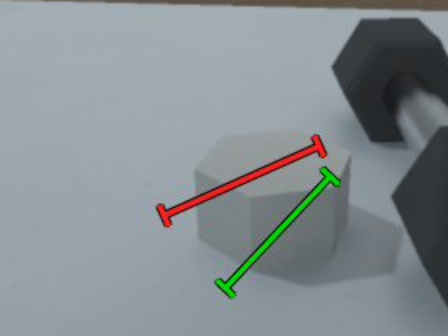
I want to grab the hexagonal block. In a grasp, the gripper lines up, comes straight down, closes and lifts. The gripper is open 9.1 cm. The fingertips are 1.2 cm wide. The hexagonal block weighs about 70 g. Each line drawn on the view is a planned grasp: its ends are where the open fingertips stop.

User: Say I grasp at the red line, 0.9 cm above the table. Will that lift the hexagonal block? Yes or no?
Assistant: No
